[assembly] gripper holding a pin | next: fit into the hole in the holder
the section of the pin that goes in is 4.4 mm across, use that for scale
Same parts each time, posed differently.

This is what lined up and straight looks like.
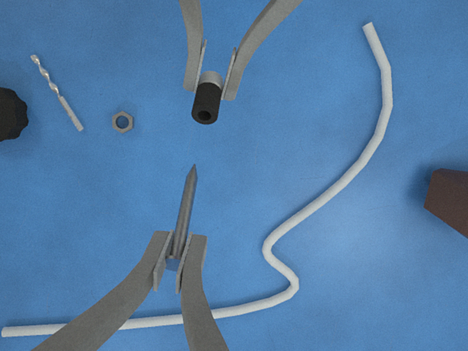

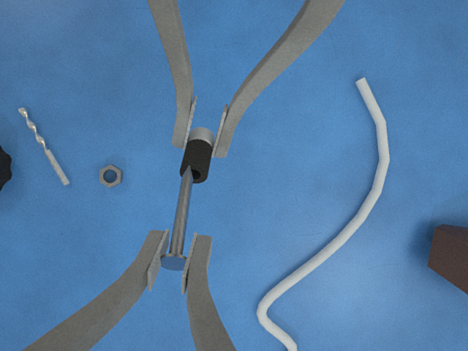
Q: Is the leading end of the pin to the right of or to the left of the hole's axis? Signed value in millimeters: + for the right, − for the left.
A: -2.3

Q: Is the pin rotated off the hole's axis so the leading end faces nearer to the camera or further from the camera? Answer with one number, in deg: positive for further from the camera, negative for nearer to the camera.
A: -4

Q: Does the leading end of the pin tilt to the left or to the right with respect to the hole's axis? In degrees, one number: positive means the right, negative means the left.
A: -3

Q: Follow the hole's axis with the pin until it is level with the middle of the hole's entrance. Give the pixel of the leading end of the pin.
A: (189, 164)

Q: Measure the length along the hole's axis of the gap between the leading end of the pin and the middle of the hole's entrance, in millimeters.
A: 0.8 mm

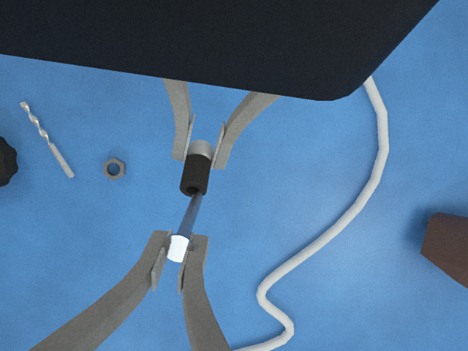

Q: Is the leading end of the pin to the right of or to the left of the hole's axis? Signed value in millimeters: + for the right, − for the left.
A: 3.0

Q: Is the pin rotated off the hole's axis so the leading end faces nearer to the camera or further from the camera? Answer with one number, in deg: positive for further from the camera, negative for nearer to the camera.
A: 29

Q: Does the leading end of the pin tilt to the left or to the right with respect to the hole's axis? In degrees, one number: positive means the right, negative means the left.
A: 6

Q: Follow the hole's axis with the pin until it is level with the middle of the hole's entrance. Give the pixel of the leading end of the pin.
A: (200, 190)

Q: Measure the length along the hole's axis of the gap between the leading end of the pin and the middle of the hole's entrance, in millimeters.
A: 0.3 mm
